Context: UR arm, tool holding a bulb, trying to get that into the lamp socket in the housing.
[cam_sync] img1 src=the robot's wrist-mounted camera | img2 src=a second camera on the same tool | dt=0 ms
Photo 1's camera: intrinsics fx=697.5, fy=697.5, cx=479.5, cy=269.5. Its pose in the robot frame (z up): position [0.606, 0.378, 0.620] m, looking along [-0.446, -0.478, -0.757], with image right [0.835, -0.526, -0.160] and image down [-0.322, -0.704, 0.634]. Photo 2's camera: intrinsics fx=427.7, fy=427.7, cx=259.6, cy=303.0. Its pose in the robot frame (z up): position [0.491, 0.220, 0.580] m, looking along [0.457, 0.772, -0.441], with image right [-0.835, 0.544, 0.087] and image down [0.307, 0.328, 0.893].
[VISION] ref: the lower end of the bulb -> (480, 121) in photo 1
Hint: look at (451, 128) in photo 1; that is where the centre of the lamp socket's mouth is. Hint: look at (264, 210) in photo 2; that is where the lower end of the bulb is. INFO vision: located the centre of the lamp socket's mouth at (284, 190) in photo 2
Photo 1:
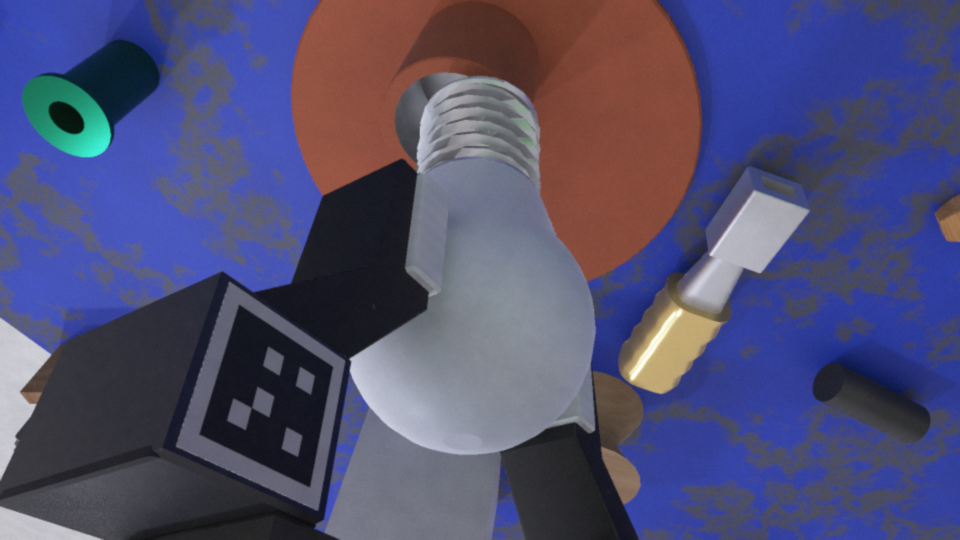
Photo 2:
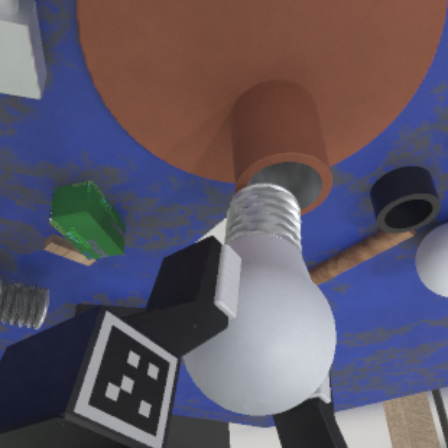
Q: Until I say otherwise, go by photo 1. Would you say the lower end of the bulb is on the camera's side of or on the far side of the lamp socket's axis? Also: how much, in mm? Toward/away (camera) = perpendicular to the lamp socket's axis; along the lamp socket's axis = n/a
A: 6.8 mm to the camera's side
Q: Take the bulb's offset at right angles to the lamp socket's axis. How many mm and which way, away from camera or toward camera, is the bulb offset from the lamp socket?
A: 6.8 mm toward the camera.
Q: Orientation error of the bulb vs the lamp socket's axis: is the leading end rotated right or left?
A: left
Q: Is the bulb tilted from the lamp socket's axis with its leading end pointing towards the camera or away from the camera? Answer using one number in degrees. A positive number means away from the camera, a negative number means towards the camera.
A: -9
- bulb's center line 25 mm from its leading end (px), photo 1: (476, 204)
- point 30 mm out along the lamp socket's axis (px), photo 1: (422, 201)
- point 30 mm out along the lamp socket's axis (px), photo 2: (294, 263)
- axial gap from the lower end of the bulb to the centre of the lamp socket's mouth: 4.5 mm
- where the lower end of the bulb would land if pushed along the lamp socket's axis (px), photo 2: (263, 200)
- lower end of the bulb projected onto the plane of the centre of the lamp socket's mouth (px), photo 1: (483, 112)
